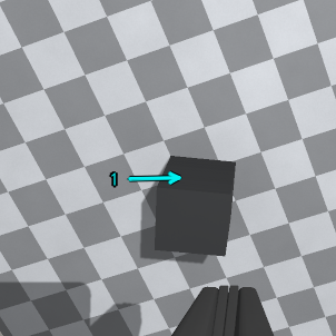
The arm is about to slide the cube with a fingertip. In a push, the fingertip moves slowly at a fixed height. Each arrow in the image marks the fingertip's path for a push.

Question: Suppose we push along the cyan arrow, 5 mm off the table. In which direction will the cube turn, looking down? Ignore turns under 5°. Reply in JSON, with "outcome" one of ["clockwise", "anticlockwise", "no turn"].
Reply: {"outcome": "clockwise"}
